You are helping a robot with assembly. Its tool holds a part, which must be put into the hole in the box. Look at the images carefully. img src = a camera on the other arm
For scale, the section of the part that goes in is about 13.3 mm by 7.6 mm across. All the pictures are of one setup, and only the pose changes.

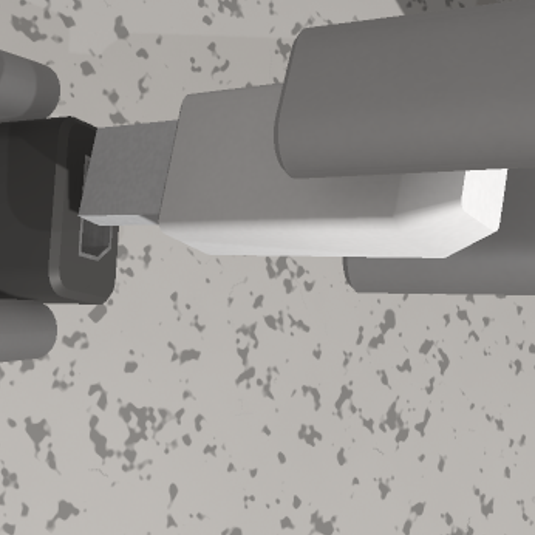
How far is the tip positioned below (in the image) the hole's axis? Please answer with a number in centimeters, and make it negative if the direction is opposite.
-0.44
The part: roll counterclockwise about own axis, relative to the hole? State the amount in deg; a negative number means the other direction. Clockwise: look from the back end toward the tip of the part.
-8
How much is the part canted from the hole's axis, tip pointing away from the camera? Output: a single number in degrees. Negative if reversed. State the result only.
+13
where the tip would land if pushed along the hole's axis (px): (86, 181)

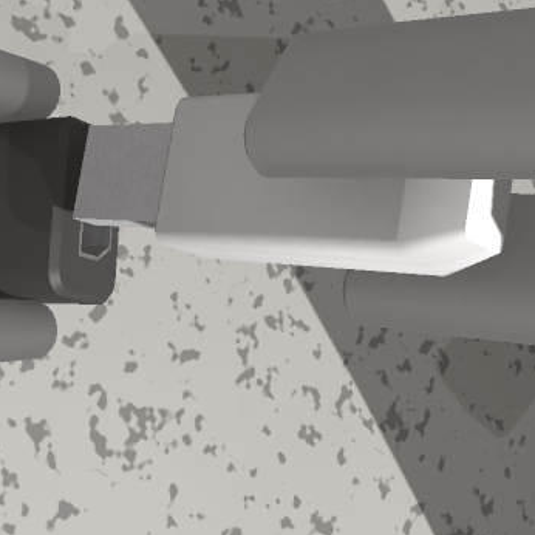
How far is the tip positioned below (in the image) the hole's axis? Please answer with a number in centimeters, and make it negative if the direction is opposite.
-0.47
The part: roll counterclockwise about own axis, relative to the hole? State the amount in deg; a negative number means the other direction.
-3
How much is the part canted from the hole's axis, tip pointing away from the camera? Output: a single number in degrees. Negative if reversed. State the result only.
+13
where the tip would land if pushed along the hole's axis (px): (74, 179)

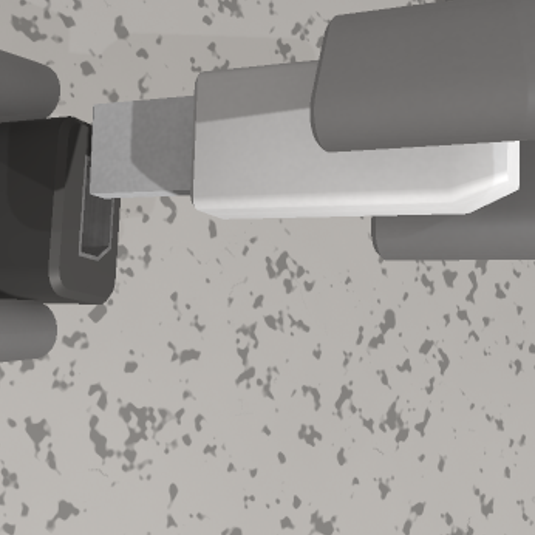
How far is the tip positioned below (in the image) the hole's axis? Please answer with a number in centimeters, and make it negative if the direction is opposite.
-0.84
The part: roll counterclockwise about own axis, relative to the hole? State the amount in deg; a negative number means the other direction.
+2
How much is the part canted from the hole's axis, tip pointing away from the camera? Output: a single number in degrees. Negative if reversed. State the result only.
-2
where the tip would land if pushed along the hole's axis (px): (99, 154)

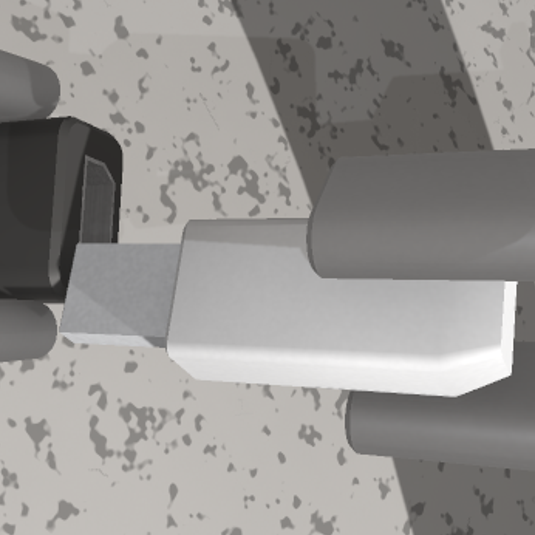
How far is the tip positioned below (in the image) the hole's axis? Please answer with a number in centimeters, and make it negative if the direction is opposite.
+1.26
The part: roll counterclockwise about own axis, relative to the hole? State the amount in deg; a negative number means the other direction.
-15
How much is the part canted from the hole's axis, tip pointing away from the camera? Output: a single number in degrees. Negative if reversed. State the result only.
-3
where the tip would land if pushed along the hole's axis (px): (71, 296)

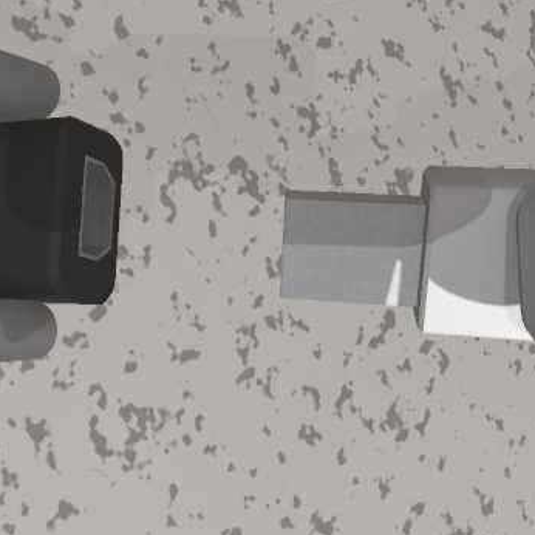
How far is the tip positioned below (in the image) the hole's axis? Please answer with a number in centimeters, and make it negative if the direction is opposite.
+0.48
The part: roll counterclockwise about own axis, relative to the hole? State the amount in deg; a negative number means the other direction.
+26
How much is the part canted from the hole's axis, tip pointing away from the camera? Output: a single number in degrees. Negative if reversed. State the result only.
-20
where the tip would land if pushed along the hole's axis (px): (87, 243)

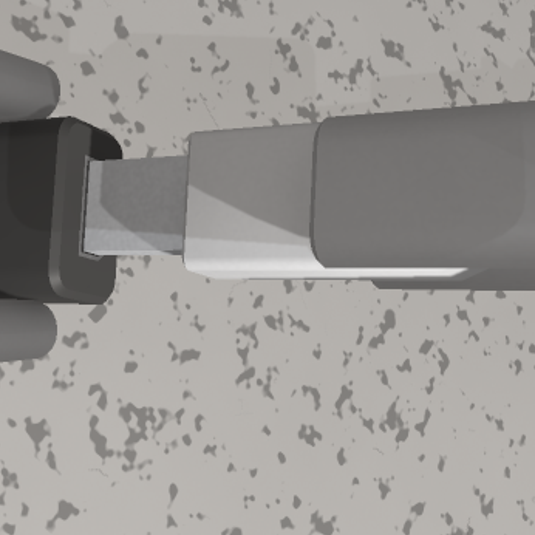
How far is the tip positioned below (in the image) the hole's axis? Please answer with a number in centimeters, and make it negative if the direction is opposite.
0.00
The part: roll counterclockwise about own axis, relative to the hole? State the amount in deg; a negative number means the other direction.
0
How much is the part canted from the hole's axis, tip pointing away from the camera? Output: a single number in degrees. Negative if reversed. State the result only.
0
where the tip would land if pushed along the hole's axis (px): (97, 210)
